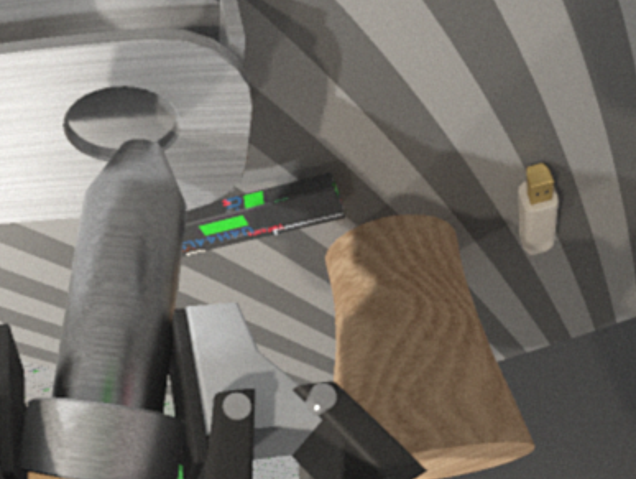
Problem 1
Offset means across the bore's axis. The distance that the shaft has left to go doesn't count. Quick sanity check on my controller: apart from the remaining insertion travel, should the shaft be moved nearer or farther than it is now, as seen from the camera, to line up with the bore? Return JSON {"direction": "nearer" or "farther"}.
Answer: {"direction": "nearer"}
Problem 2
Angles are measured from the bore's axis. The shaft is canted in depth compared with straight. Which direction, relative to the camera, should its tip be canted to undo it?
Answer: Away from the camera
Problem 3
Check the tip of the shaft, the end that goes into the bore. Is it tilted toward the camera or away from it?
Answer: Toward the camera
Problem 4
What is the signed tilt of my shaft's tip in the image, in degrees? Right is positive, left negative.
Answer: 8°
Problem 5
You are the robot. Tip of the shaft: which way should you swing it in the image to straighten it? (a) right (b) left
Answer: b
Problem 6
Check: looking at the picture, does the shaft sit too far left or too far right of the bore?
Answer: Too far right
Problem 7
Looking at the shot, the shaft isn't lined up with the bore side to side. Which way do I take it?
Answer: Left
